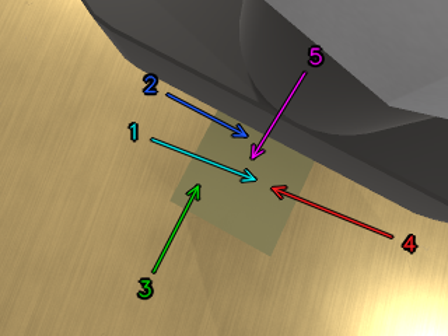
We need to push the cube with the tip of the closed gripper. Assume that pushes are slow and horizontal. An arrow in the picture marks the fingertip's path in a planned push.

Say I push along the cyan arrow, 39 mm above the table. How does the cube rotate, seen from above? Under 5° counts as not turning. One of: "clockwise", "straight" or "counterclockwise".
straight

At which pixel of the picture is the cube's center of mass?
[241, 175]
